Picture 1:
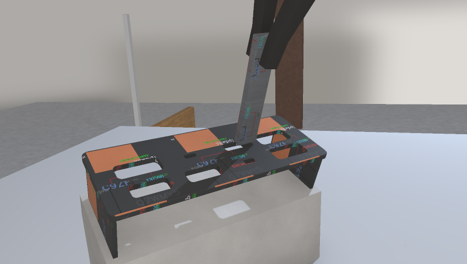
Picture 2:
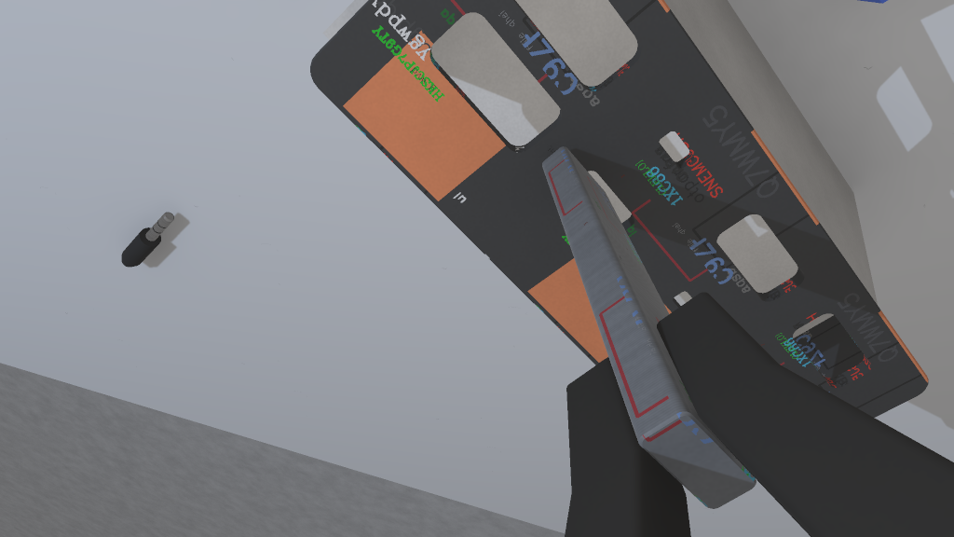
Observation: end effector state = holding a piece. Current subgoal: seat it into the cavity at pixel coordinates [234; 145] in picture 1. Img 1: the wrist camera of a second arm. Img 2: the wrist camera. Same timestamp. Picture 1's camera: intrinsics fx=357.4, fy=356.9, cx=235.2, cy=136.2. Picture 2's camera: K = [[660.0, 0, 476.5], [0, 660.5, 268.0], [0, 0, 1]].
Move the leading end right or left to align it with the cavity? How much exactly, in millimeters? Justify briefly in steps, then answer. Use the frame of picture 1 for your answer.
Leading end at (245, 141), cavity at (234, 145)
Gap along the axis ≈ 1.6 mm
Pushed straight in, it lands at (244, 142)
Its miss has a component of 9.8 px right
Scale that way ≈ 1.26 px/mm
Offset = 9.8 / 1.26 = 7.8 mm
Final answer: 7.8 mm left
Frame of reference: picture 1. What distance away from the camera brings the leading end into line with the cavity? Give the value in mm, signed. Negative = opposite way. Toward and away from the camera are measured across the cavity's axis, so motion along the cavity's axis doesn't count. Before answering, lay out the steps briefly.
Picture 1: leading end at (245, 141), cavity at (234, 145)
Picture 2: leading end at (574, 179), cavity at (601, 205)
Let g be the gap along the axis, d the offset away from picture 1's camera, and s the offset to the right in picture 1
s ≈ 7.8 mm
In picture 1 it looks 5.0 mm out along the axis: 0.84 g + 0.54 d - 0.01 s = 5.0
In picture 2 it looks -4.0 mm across the axis (right is positive): -0.95 d + 0.32 s = -4.0
Solving: g = 1.6 mm, d = 6.8 mm
Final answer: -6.8
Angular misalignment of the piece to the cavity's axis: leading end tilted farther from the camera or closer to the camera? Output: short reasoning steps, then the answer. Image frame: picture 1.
Leading end at (245, 141)
50 mm back along its center line: (256, 85)
If it were straight, that would be at (256, 83)
The difference has a component of 1.8 px closer to the camera
At about 0.54 px/mm, that's 1.8 / 0.54 = 3.3 mm
Its tail end leans asin(3.3 / 50) = 4° that way, so its leading end points farther from the camera
Final answer: farther
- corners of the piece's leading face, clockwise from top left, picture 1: (233, 141), (251, 136), (256, 141), (238, 146)
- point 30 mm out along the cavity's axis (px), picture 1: (240, 112)
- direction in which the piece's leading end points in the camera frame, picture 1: [-0.14, 0.80, 0.58]
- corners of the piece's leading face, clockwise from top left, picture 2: (539, 163), (563, 143), (607, 194), (584, 213)
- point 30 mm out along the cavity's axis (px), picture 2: (621, 269)
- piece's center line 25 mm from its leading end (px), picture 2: (595, 227)
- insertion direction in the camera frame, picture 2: [0.02, -0.51, 0.86]
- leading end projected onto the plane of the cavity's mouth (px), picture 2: (573, 176)
